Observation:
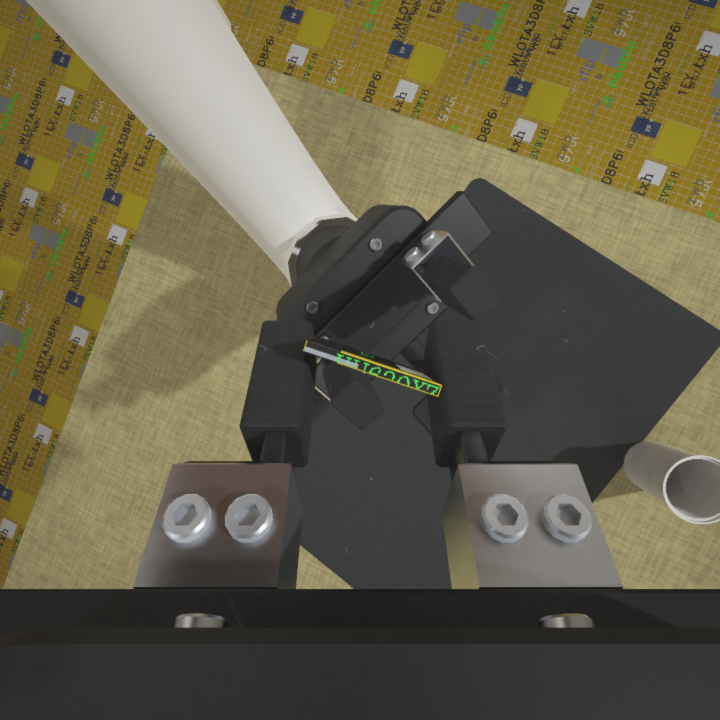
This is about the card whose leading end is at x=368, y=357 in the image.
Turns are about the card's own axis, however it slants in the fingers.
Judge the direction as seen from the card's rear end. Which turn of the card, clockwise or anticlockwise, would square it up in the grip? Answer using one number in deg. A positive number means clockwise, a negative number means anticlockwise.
-19
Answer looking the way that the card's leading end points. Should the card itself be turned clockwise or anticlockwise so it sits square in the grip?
anticlockwise
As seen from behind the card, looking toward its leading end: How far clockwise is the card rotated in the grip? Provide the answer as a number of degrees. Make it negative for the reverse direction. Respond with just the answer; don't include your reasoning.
+19
